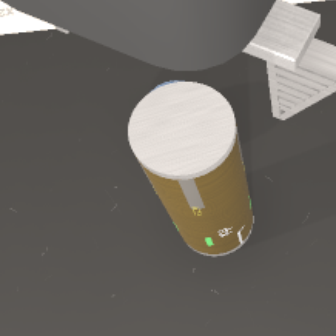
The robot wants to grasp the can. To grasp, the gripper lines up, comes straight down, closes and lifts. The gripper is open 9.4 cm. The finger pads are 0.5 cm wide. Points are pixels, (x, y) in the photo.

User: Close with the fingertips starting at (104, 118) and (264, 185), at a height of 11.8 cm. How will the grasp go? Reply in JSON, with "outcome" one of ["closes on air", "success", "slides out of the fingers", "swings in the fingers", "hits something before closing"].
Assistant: {"outcome": "success"}
